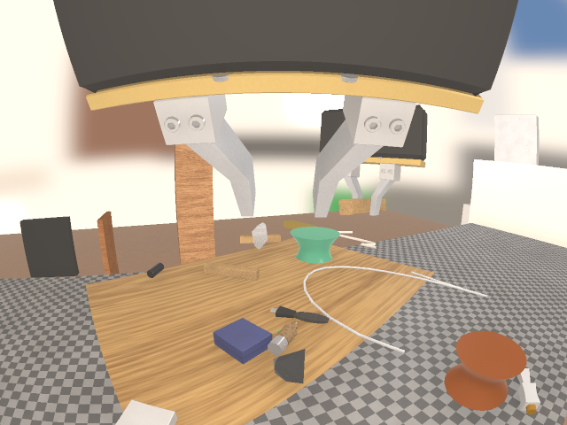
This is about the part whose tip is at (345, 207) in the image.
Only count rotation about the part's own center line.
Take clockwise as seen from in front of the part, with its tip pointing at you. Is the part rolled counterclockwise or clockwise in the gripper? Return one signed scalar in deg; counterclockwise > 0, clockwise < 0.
10
